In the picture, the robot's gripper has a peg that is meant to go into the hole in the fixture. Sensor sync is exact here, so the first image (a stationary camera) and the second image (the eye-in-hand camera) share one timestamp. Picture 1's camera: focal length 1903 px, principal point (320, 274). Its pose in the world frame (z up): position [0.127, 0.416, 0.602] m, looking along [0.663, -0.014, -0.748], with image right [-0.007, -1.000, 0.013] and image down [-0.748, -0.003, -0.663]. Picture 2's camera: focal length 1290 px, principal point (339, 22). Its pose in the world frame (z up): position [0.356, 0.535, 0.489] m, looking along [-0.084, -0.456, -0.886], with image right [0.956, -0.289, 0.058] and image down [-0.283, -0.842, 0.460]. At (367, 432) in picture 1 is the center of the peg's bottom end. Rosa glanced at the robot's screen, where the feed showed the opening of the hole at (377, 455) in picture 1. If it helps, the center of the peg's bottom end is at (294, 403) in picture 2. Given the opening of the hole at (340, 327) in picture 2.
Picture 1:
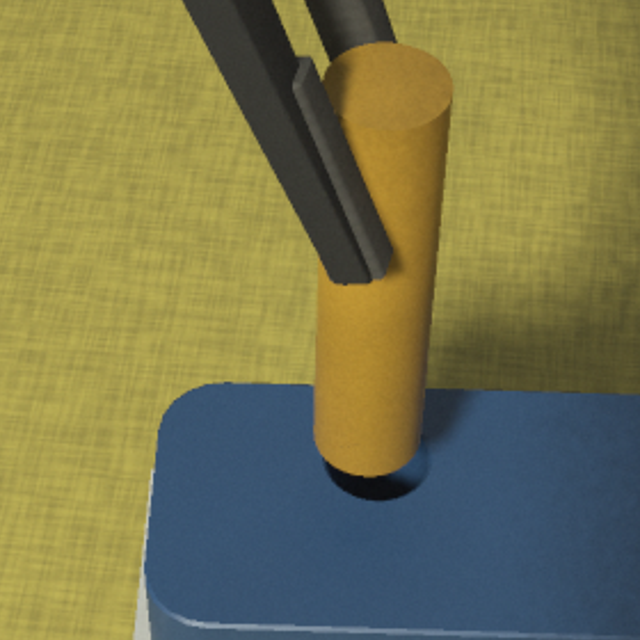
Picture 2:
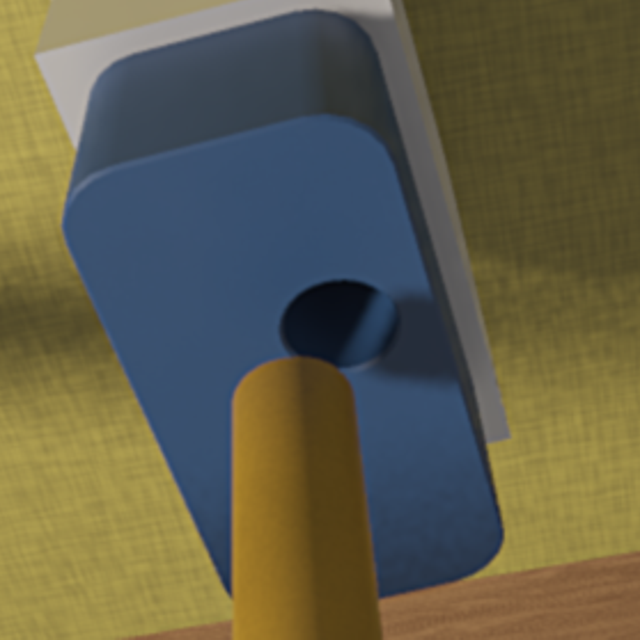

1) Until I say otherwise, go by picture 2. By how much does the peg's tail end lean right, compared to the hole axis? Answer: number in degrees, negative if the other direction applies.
+1
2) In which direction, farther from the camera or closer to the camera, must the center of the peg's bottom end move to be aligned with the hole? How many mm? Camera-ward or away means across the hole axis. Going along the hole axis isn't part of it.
Farther, 1 mm
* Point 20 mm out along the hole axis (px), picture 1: (381, 385)
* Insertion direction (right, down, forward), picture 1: [-0.01, 0.66, 0.75]
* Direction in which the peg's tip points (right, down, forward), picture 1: [-0.02, 0.67, 0.74]
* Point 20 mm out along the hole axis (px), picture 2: (348, 420)
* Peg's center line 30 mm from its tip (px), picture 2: (304, 576)
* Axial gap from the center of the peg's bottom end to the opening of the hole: 17 mm
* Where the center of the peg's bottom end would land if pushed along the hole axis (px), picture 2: (291, 328)
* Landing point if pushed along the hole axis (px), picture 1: (364, 490)
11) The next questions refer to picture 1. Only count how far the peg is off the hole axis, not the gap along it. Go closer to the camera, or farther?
Farther.
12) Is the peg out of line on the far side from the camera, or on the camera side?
On the camera side, 8 mm.
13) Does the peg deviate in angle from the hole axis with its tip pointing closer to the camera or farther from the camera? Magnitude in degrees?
Closer, 1 deg
